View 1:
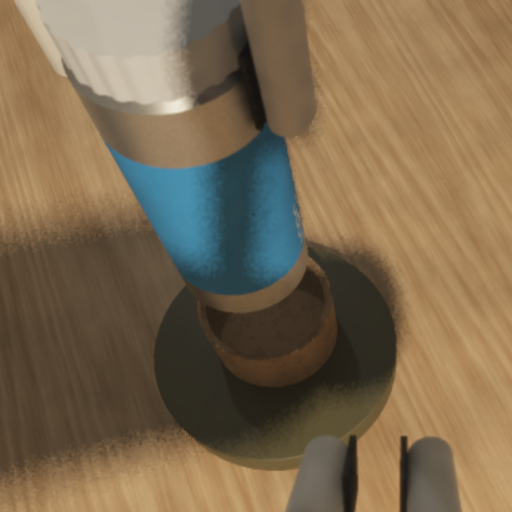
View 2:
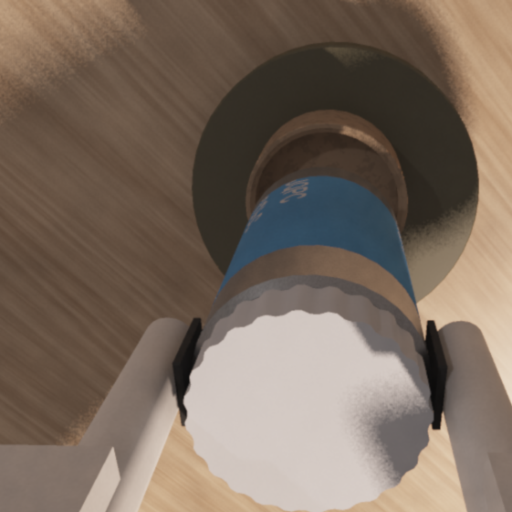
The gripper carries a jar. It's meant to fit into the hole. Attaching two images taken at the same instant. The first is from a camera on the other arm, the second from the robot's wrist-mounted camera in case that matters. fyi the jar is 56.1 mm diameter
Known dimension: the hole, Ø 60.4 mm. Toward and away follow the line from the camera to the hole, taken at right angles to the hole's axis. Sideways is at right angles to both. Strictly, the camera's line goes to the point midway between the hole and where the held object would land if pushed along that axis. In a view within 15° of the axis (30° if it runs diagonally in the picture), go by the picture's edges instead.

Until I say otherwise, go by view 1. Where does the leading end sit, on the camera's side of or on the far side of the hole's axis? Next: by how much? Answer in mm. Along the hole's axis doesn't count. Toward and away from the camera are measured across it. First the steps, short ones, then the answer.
View 1: leading end at (245, 260), hole at (264, 300)
View 2: leading end at (323, 241), hole at (326, 207)
Let g be the gap along the axis, d the offset away from view 1's camera, and s the offset to the right in view 1
s ≈ -1.6 mm
In view 1 it looks 18.3 mm out along the axis: 0.58 g + 0.81 d = 18.3
In view 2 it looks 12.3 mm out along the axis: 0.31 g - 0.65 d - 0.7 s = 12.3
Solving: g = 33.4 mm, d = -1.3 mm
So: camera's side, 1.3 mm
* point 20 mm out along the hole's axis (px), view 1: (255, 275)
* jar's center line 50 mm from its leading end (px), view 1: (211, 170)
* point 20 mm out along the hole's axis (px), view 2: (324, 223)
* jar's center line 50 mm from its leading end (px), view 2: (318, 299)
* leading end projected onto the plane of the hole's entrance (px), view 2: (325, 212)
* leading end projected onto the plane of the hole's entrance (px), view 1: (262, 303)
